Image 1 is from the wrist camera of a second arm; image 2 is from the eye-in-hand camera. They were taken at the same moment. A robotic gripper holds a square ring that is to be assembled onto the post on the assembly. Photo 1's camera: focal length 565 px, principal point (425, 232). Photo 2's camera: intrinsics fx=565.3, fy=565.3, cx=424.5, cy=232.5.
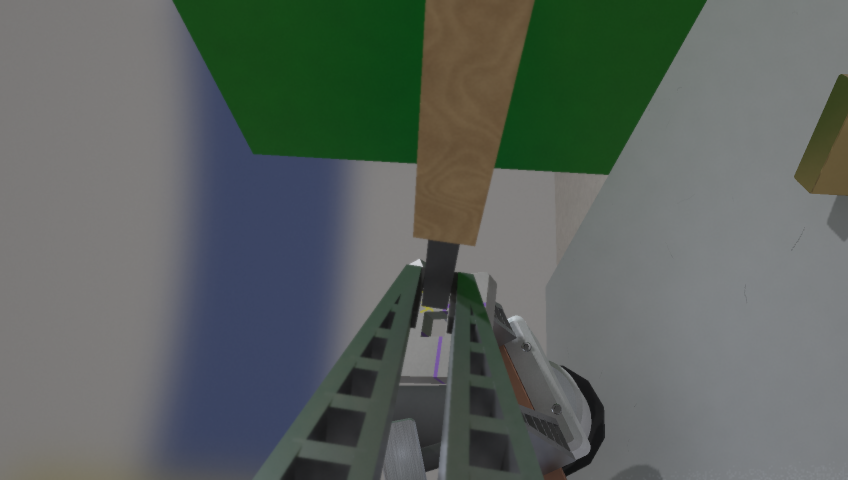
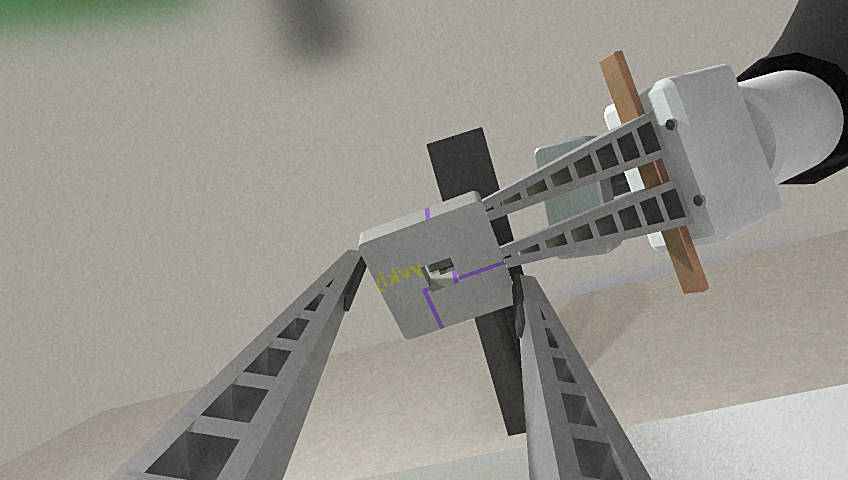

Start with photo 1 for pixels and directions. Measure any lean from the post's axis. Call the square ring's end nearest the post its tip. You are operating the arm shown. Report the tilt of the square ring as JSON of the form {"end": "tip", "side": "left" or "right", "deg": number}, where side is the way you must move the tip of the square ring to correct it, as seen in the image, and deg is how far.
{"end": "tip", "side": "right", "deg": 28}
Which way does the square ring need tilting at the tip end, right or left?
Right
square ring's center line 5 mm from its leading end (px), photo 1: (440, 329)
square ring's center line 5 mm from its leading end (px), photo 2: (440, 271)
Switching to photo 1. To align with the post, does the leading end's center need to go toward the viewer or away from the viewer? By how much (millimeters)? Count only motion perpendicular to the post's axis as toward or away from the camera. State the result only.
1.4 mm away
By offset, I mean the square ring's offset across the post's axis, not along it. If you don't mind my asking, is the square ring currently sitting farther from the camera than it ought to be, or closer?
closer
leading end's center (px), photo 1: (434, 323)
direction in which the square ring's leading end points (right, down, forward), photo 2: [-0.05, -0.48, 0.88]
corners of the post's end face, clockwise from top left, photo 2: (424, 252), (442, 245), (448, 263), (430, 270)
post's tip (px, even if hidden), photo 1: (435, 297)
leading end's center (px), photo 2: (439, 261)
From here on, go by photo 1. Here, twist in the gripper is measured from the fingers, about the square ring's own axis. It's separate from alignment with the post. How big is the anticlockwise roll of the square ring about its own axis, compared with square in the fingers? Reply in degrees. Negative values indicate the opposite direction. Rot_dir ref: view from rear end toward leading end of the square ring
28
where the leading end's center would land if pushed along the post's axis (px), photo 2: (441, 258)
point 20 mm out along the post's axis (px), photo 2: (433, 261)
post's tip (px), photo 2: (436, 257)
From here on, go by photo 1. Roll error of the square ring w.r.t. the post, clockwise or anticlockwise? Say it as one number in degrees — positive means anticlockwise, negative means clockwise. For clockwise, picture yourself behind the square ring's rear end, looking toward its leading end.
1
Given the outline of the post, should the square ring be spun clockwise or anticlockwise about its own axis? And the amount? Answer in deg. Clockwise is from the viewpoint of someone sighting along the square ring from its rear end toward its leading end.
1° clockwise
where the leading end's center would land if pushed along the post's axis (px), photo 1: (437, 302)
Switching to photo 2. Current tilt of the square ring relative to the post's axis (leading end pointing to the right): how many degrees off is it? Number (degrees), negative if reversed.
-6
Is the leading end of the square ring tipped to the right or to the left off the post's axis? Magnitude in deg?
6° left
